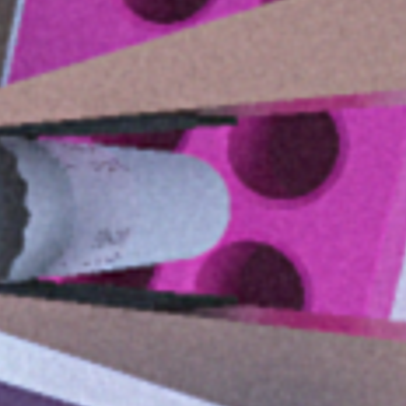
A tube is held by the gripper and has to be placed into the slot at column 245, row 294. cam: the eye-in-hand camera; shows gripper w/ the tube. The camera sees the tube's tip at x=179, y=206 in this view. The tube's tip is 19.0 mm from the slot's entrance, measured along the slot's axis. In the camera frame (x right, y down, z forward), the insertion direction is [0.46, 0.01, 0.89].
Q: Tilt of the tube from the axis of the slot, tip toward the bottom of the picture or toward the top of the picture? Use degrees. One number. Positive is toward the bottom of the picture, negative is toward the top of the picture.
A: 0
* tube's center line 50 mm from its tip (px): x=68, y=208
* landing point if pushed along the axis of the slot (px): x=206, y=207
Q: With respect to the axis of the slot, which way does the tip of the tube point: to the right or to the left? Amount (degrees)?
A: right, 2 deg
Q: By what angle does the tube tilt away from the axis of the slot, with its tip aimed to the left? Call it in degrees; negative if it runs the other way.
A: -2
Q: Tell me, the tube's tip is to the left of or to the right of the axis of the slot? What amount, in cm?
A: left, 0.69 cm
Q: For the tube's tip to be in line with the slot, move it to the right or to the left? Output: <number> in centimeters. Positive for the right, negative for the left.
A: 0.69
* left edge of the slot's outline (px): x=191, y=293
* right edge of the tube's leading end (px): x=226, y=206
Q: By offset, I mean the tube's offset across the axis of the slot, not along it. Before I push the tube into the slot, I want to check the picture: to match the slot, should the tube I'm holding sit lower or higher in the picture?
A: lower
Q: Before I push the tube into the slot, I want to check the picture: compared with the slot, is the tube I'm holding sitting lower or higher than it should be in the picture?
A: higher
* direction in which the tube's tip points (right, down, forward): [0.50, 0.00, 0.87]
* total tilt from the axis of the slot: 2 deg
